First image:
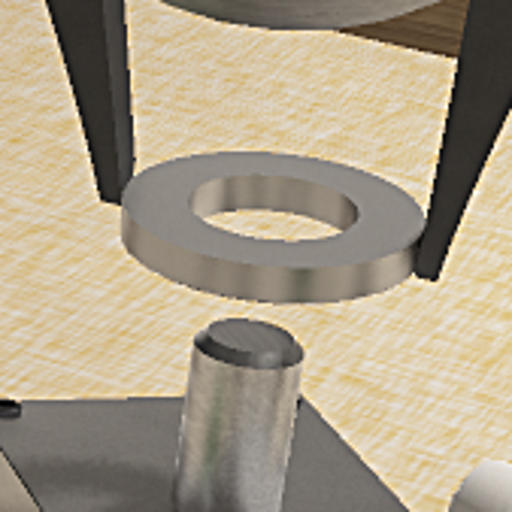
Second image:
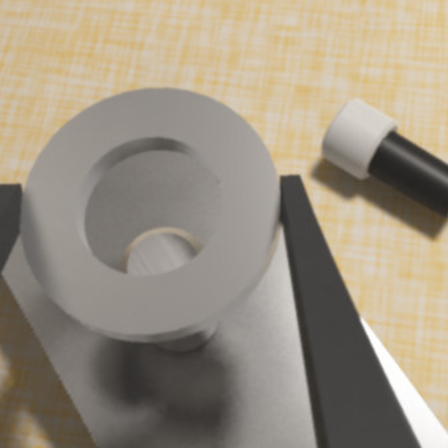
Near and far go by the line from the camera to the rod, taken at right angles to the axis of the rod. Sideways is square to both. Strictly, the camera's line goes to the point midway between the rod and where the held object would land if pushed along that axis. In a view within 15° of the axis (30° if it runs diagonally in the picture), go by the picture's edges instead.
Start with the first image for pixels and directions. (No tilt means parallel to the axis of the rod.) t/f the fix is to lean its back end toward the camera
false

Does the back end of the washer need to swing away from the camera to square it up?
Yes

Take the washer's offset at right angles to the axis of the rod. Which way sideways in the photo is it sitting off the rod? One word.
right

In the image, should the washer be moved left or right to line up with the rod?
Left

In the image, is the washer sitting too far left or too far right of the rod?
Right

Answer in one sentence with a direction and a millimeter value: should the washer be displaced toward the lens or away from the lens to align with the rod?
It should be displaced 4.6 mm toward the lens.

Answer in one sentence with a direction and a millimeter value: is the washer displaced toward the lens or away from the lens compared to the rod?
It is displaced 4.6 mm away from the lens.

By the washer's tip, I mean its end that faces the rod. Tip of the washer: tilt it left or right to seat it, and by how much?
Left by 3°

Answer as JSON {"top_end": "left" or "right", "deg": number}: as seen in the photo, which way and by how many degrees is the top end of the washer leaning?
{"top_end": "left", "deg": 3}

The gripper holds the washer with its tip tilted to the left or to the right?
The tip is tilted to the right.
